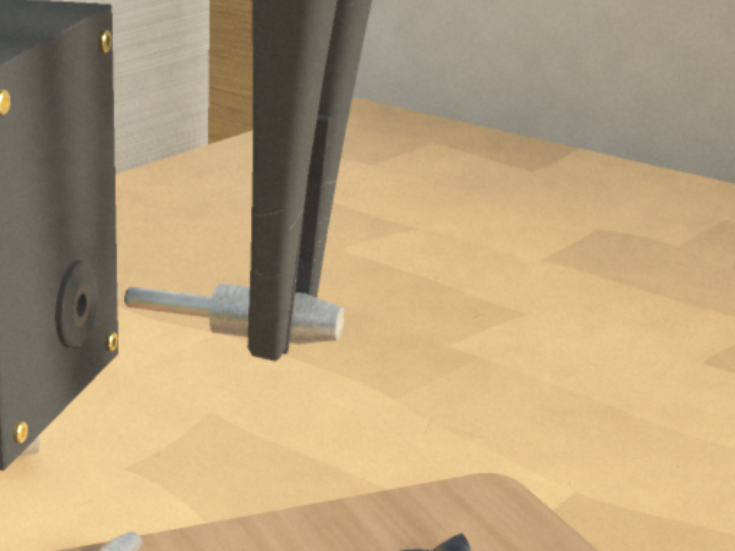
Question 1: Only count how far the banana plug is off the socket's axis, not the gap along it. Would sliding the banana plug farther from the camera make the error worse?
Yes
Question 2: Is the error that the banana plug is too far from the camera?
Yes
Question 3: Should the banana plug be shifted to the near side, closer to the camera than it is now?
Yes
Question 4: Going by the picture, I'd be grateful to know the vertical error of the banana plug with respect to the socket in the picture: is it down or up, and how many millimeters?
Up, 2.9 mm
